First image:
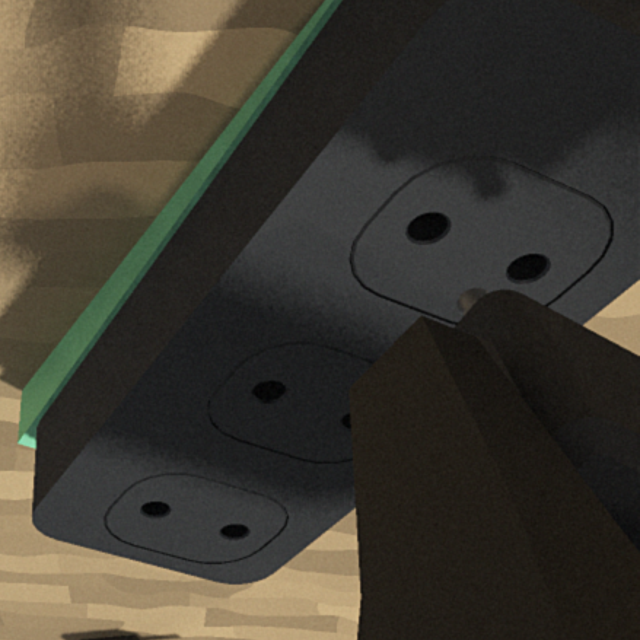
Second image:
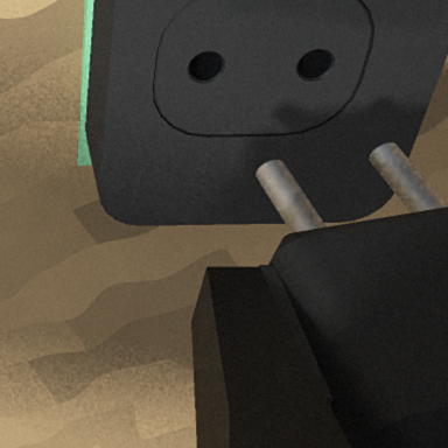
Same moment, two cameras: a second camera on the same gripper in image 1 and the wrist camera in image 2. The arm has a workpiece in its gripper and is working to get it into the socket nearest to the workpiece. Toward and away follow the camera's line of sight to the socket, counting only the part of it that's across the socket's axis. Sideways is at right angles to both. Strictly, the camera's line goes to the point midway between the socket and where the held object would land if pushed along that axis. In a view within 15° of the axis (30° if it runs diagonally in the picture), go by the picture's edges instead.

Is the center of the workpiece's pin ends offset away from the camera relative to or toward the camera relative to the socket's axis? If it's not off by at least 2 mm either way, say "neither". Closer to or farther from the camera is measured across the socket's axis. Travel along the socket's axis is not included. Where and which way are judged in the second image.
away

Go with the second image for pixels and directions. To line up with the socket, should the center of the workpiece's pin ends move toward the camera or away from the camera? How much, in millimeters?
toward, 5.3 mm

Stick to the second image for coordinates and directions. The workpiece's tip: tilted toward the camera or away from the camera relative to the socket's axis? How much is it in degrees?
toward, 17.0°

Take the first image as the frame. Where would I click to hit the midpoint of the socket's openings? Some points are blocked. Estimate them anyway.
x=479, y=249

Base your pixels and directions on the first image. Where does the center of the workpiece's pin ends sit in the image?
x=536, y=333

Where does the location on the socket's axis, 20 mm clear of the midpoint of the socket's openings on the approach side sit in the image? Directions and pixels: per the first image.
x=528, y=349

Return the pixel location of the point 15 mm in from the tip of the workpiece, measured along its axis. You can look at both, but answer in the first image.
x=584, y=402

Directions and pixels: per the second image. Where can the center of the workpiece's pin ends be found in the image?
x=325, y=158

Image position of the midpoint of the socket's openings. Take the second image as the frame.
x=260, y=66

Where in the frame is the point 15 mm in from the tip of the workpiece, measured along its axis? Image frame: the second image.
x=383, y=238

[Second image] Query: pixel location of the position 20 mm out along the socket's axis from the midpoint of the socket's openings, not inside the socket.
x=303, y=129

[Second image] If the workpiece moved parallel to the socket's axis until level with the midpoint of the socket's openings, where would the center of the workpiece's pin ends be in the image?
x=275, y=86

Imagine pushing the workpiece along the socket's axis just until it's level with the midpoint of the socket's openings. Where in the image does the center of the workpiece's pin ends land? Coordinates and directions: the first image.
x=480, y=223

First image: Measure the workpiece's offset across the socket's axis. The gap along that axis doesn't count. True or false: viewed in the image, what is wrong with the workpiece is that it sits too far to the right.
True
